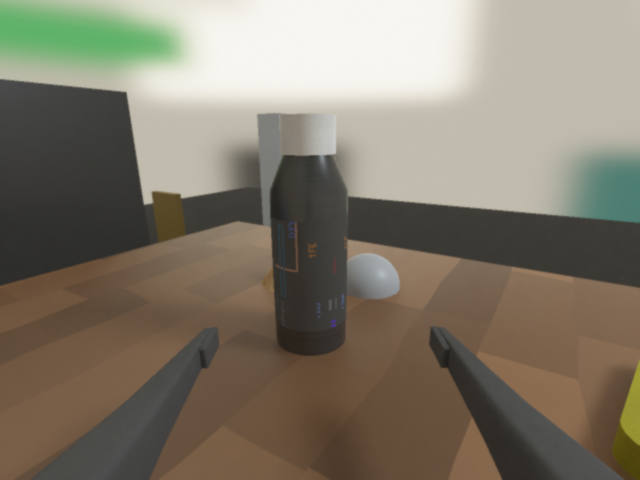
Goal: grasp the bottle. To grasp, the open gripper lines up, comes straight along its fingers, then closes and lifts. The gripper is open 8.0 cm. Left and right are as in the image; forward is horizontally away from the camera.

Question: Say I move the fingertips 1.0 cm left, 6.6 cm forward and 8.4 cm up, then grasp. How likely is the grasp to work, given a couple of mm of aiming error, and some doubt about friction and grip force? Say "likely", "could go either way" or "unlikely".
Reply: could go either way

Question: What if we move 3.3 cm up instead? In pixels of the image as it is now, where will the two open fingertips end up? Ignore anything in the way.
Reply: (210, 254) and (436, 253)

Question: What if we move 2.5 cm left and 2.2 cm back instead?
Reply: (121, 373) and (371, 373)

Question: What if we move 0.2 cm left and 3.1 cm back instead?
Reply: (182, 392) and (452, 391)

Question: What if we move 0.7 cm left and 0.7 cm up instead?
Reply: (198, 319) and (412, 318)

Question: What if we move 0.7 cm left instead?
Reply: (201, 335) and (411, 335)

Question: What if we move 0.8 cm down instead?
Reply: (220, 353) and (427, 352)

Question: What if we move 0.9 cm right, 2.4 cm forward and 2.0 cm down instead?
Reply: (257, 344) and (429, 343)
